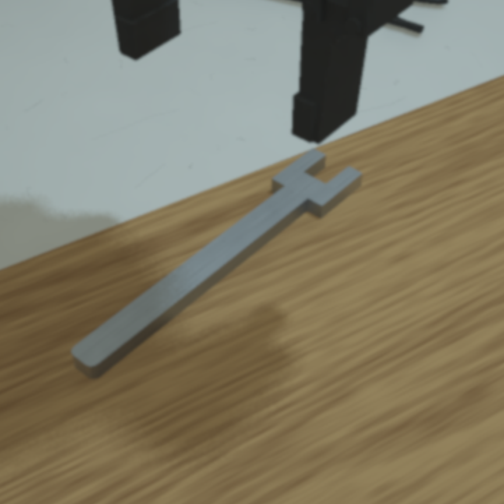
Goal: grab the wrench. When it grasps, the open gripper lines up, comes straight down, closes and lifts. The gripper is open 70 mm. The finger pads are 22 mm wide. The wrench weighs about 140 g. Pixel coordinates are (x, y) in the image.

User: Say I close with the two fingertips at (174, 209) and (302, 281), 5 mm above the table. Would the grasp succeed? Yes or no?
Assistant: Yes
